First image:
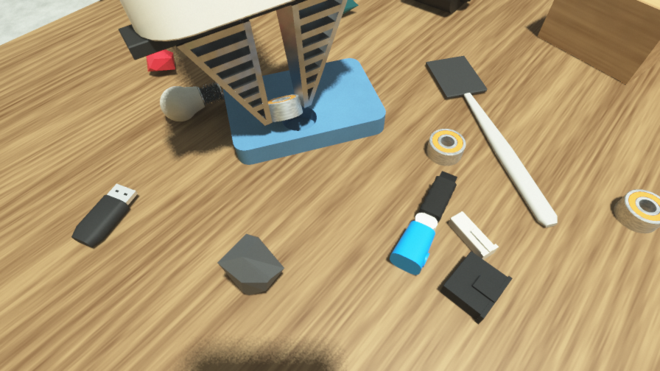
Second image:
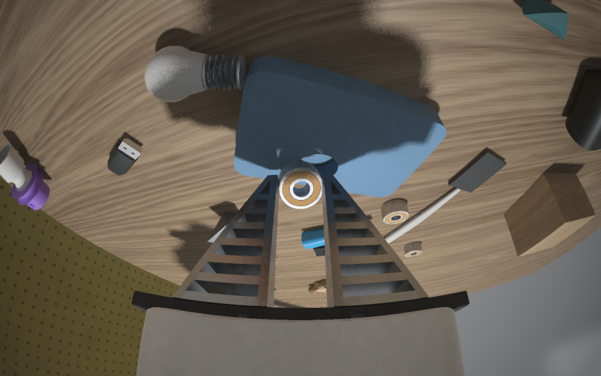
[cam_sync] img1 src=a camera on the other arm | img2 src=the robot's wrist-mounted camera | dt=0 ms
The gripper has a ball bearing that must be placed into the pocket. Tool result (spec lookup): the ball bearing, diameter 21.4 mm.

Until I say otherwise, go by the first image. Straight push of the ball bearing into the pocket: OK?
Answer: No. Tilt the ball bearing's rear end 5° right and 31° towards the camera, pivoting on its leading end. Shift the ball bearing 8.2 mm right and 4.4 mm away from the camera. Then push it straight in.
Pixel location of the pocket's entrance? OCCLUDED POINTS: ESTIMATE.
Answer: (299, 118)
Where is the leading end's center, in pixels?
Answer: (285, 116)
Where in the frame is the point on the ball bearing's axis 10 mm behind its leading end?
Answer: (281, 99)
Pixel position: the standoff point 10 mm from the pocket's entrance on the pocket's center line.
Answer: (297, 106)
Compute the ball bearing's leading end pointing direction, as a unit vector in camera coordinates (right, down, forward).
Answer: [0.20, 0.89, 0.40]
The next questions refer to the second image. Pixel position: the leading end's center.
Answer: (299, 180)
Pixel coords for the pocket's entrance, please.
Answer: (317, 168)
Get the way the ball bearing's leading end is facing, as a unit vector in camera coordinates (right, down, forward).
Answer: [-0.11, -0.41, 0.91]
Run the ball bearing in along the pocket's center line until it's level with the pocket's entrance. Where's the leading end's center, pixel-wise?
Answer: (299, 169)
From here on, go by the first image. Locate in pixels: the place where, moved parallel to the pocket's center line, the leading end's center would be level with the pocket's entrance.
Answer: (287, 124)
